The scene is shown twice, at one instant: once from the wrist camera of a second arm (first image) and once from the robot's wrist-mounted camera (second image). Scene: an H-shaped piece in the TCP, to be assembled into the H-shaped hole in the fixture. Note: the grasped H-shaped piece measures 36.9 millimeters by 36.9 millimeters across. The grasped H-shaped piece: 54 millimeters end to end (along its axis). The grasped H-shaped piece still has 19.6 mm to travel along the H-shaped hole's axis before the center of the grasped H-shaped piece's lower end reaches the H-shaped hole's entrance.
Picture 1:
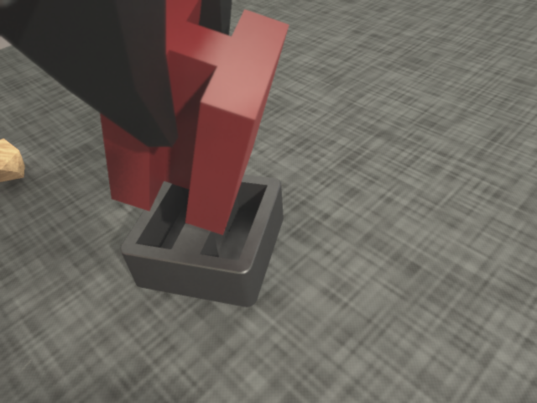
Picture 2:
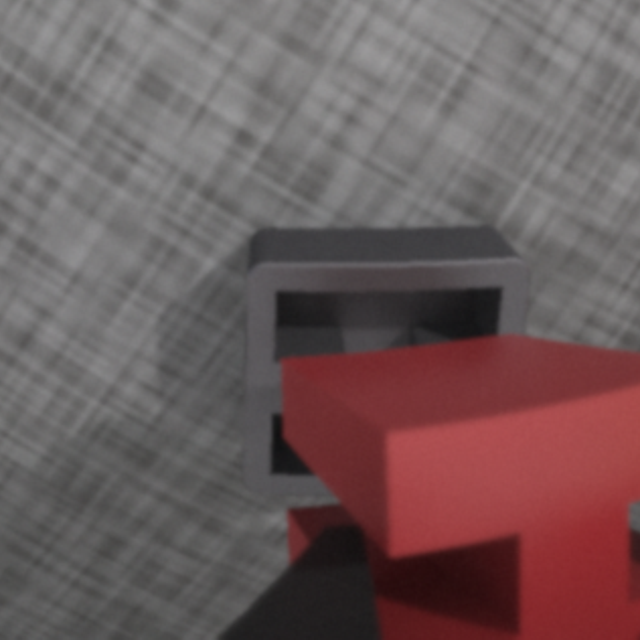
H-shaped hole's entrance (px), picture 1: (204, 212)
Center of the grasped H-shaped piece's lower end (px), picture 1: (186, 173)
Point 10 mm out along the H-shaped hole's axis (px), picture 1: (200, 192)
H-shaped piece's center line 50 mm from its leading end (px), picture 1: (199, 56)
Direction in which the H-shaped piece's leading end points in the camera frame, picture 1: [-0.21, 0.53, 0.82]
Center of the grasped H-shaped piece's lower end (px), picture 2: (405, 459)
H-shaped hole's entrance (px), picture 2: (384, 388)
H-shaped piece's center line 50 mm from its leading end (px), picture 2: (556, 558)
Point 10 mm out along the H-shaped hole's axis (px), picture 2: (392, 416)
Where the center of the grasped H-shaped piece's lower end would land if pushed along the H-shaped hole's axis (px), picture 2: (389, 400)
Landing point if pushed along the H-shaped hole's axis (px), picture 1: (197, 213)
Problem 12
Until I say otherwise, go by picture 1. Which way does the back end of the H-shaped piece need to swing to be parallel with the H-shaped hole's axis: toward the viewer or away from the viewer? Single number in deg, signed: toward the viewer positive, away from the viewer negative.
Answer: -18
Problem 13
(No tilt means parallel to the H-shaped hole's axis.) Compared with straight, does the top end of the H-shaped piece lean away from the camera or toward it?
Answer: toward
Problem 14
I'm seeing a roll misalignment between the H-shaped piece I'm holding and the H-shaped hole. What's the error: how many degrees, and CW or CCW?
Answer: 2° CCW
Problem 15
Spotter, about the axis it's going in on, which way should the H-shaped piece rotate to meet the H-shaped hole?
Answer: Clockwise
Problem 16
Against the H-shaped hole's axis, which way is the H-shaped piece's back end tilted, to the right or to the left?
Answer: Right
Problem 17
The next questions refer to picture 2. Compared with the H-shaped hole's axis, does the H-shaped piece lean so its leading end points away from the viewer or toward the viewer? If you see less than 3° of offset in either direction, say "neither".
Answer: Away
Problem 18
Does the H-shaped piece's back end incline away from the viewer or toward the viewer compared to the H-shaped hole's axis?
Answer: Toward
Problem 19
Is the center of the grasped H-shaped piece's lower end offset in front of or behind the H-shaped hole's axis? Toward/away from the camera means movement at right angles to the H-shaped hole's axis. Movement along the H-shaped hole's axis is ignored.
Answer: Behind
